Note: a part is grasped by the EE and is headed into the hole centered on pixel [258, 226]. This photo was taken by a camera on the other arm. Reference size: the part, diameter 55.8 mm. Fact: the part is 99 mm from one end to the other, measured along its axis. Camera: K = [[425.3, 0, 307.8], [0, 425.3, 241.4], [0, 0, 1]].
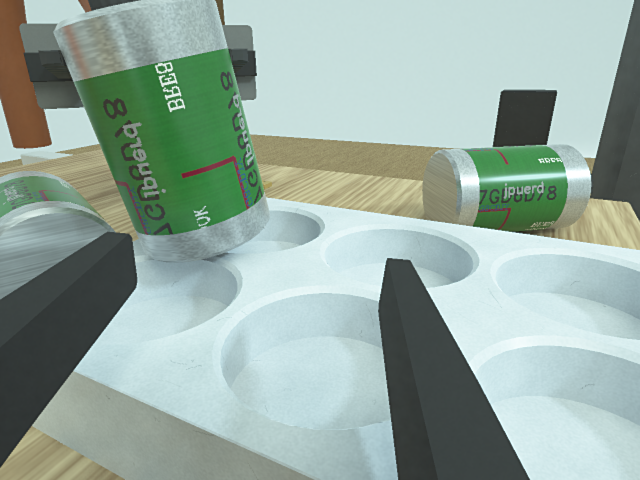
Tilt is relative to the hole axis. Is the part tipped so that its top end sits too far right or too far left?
left
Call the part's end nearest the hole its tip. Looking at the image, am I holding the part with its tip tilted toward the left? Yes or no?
No
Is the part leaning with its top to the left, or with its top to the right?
Top to the left
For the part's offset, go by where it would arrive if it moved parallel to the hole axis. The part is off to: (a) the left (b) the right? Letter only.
a
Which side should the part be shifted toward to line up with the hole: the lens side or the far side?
the far side
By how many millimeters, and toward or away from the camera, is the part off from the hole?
16 mm toward the camera.
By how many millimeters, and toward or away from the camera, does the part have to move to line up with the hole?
16 mm away from the camera.
